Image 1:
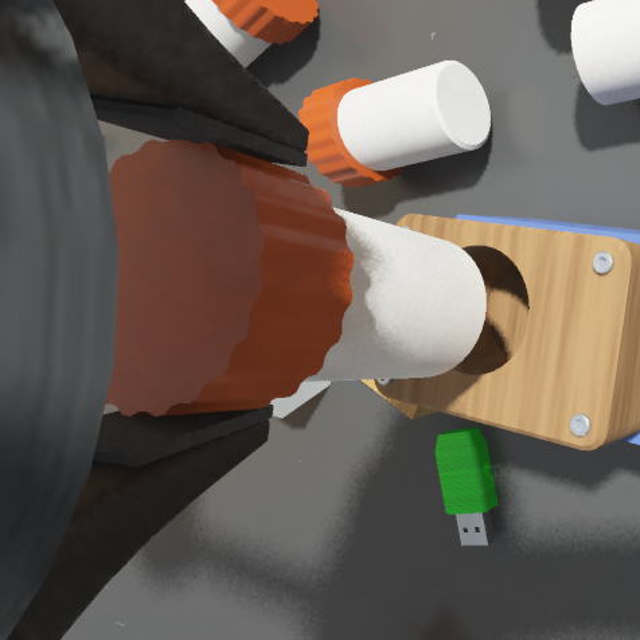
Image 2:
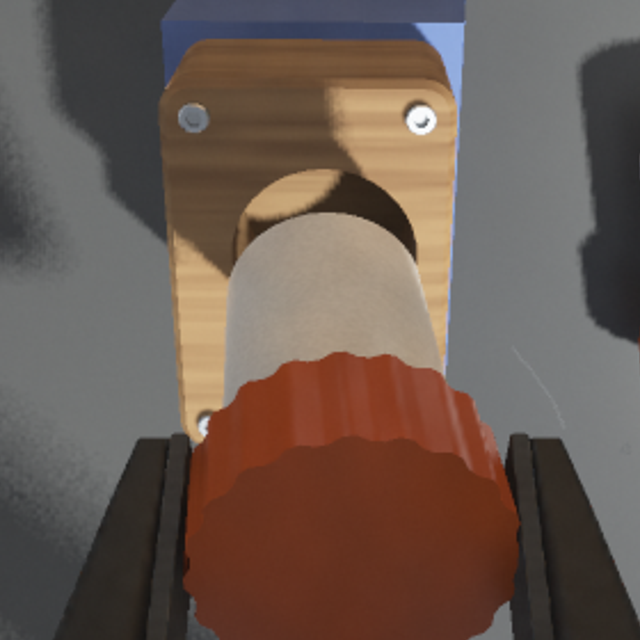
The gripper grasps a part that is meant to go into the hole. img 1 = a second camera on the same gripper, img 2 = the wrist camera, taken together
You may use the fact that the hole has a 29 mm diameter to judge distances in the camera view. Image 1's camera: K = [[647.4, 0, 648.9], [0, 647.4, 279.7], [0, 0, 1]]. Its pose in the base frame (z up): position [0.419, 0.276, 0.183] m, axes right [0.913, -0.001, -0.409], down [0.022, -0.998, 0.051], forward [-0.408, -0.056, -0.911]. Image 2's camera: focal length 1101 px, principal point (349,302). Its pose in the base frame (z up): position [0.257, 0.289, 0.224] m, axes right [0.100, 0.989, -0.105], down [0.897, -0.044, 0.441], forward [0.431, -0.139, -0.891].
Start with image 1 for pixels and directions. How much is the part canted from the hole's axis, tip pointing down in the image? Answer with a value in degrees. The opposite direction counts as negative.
3.8
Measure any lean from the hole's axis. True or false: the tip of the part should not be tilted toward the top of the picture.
False
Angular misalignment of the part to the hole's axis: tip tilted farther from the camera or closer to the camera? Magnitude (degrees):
5.8 deg farther
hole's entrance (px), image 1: (474,309)
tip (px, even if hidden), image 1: (428,307)
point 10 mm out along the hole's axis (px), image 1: (443,309)
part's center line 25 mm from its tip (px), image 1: (334,295)
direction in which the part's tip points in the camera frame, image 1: [0.30, 0.12, 0.95]
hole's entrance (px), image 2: (324,257)
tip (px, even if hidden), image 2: (324,296)
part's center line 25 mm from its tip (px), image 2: (335,399)
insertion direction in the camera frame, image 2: [0.00, -0.44, 0.90]
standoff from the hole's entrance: 14.3 mm
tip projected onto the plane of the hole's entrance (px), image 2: (326,256)
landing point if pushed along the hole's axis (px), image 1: (473,308)
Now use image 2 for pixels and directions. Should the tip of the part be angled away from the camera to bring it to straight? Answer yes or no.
yes
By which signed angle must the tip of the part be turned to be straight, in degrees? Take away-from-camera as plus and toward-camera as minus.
+5.0°
